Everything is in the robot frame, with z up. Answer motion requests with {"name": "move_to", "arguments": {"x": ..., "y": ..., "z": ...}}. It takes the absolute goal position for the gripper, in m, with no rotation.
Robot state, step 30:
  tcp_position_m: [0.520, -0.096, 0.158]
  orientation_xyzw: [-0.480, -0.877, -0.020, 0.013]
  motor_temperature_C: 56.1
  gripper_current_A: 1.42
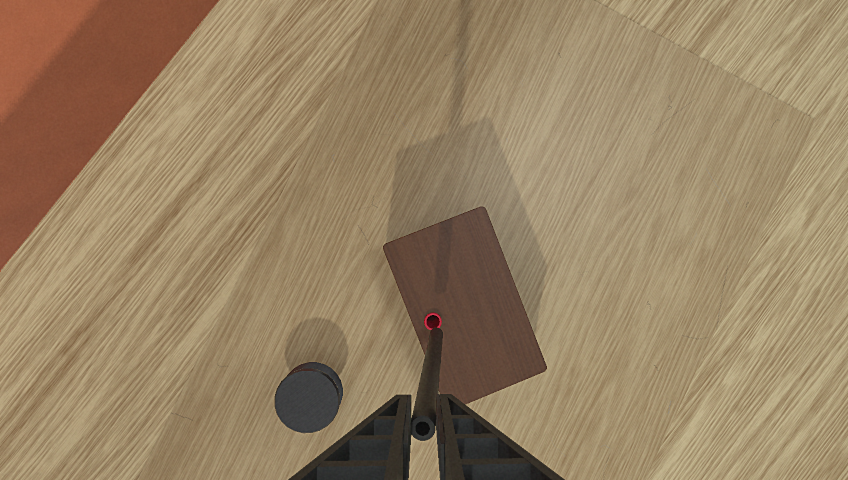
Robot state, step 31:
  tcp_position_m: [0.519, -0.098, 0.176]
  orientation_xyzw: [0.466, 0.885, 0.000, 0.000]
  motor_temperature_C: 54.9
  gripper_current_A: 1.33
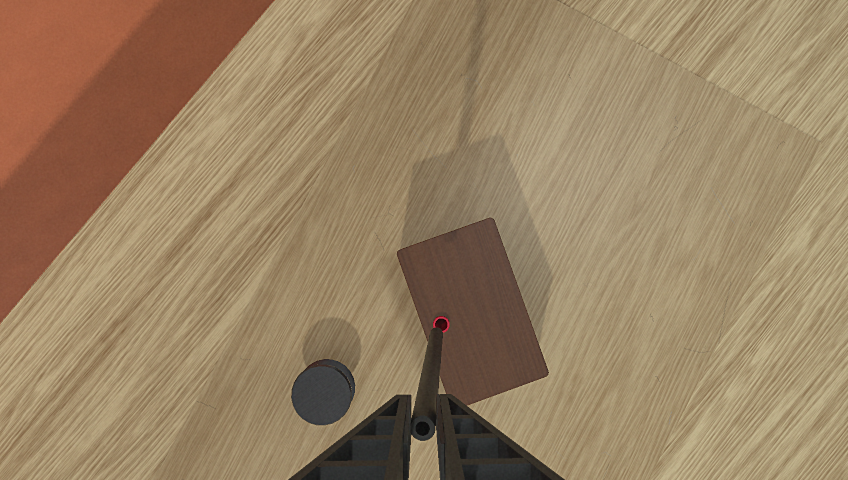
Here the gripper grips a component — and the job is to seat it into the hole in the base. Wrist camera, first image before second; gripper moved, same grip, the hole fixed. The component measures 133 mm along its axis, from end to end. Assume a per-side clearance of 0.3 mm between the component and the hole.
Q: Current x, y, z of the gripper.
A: [0.519, -0.098, 0.176]

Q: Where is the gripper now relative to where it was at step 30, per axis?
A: [-0.001, -0.002, 0.018]
